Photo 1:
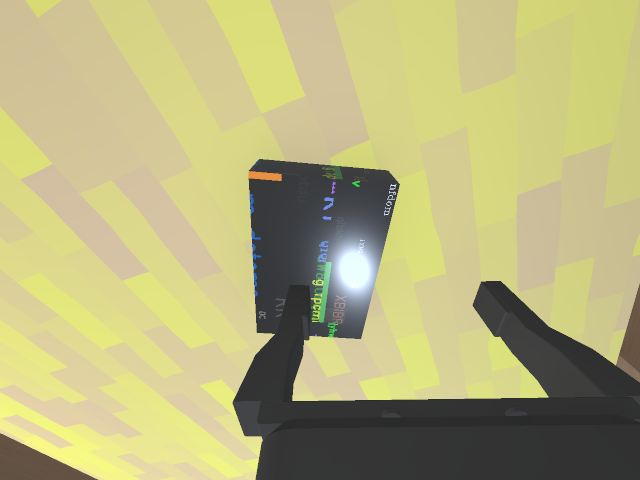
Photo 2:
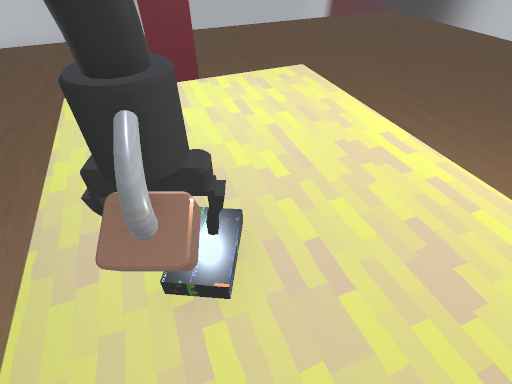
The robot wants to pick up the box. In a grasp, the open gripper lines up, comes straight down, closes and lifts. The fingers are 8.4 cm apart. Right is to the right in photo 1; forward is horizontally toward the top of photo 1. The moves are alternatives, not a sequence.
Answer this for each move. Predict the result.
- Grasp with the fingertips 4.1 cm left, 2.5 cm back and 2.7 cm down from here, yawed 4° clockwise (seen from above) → It's held firmly, and lifts cleanly.
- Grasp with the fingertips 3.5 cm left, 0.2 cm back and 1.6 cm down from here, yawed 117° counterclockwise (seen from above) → A finger hits the box on the way in.
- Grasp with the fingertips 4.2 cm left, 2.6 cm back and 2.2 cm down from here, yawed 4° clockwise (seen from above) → It's held firmly, and lifts cleanly.
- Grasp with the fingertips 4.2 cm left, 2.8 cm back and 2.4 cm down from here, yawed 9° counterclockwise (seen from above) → It's held firmly, and lifts cleanly.
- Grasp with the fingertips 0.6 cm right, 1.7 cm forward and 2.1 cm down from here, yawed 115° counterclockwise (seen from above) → A finger hits the box on the way in.
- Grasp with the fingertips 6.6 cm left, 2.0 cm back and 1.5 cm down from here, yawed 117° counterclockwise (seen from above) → It slips out as the fingers close.
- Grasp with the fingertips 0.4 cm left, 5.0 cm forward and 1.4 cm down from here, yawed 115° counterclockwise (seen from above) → It slips out as the fingers close.
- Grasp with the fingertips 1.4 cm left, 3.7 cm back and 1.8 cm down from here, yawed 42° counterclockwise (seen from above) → It slips out as the fingers close.
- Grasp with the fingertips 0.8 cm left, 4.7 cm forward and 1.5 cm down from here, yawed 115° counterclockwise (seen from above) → It slips out as the fingers close.
